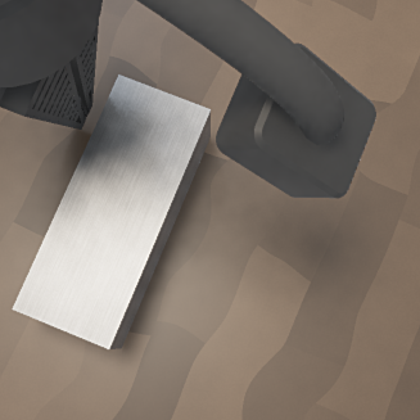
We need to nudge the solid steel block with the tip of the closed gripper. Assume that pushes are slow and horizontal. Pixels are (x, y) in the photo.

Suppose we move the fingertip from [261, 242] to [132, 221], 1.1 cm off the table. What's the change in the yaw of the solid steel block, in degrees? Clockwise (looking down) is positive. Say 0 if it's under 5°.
0
